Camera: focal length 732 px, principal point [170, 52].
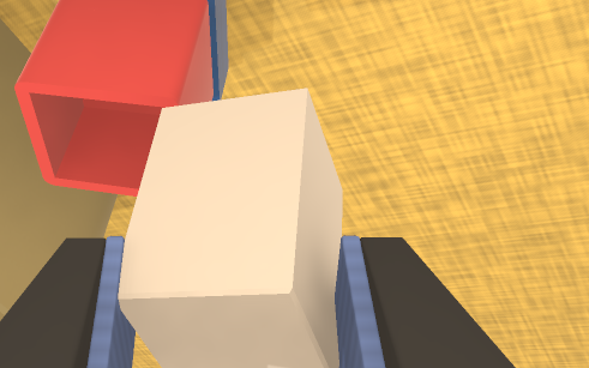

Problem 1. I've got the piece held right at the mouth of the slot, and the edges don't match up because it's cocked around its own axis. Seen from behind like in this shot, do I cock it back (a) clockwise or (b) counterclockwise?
a

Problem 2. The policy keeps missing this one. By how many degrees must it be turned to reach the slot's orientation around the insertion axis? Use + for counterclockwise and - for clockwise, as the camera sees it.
-17°

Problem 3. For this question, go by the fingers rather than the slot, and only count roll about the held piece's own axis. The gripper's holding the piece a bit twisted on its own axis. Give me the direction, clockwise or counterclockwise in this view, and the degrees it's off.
Counterclockwise, 17°

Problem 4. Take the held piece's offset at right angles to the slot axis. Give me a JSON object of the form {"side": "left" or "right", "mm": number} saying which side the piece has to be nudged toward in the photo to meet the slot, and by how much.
{"side": "left", "mm": 22.4}

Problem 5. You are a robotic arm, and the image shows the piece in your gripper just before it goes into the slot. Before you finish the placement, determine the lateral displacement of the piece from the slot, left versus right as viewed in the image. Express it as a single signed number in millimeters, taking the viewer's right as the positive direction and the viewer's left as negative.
+22.4 mm

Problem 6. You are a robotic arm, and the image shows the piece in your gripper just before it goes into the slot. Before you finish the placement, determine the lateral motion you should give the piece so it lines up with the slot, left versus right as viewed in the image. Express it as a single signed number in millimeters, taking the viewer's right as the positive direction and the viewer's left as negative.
-22.4 mm

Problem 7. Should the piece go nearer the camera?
No

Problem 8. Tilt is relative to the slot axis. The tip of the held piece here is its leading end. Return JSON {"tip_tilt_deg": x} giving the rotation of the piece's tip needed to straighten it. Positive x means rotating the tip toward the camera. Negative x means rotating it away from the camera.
{"tip_tilt_deg": 3}

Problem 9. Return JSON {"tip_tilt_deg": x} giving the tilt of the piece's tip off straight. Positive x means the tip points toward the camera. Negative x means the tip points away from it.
{"tip_tilt_deg": -3}
